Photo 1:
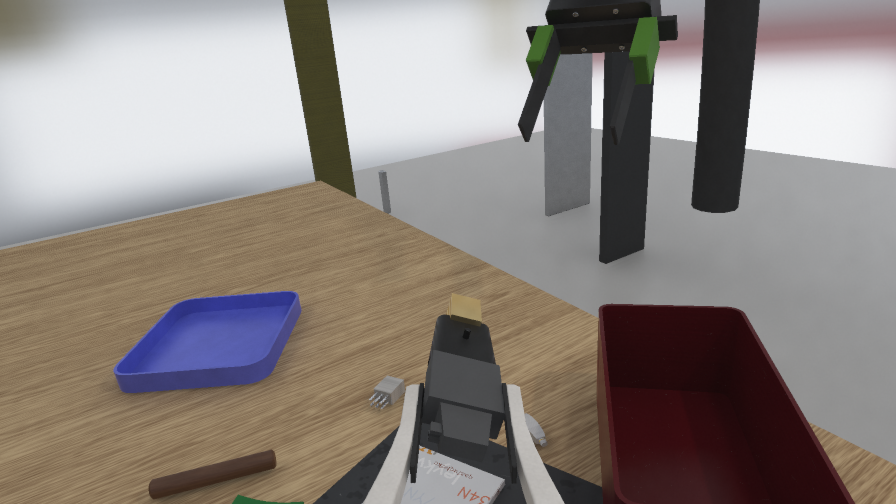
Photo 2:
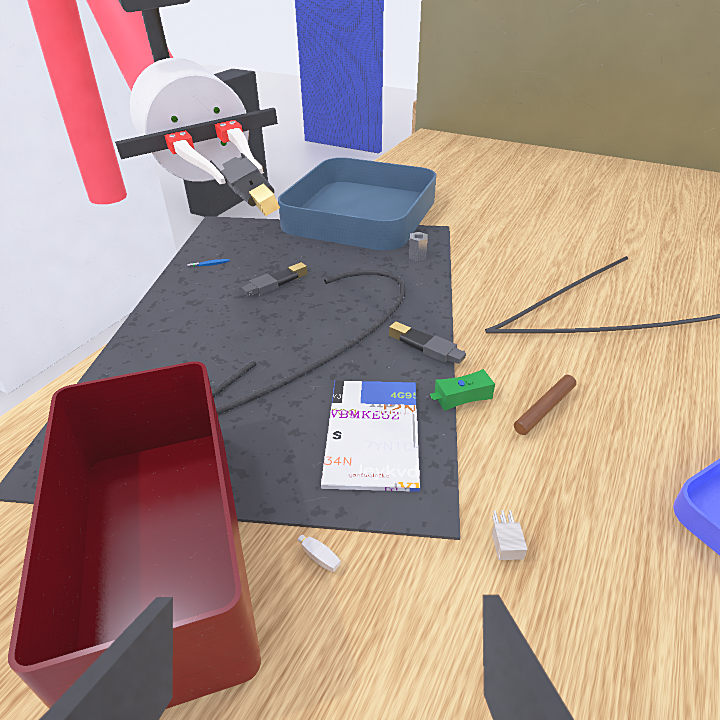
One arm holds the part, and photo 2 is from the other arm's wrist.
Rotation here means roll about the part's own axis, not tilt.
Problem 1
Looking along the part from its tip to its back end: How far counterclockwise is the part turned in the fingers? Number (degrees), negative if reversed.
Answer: +15
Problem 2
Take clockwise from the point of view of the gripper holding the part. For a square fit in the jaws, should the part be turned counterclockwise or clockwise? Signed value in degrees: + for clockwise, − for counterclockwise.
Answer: -15
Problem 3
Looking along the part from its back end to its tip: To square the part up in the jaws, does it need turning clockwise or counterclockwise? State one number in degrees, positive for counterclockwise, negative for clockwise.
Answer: +15
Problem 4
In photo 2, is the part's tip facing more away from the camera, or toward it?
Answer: Toward
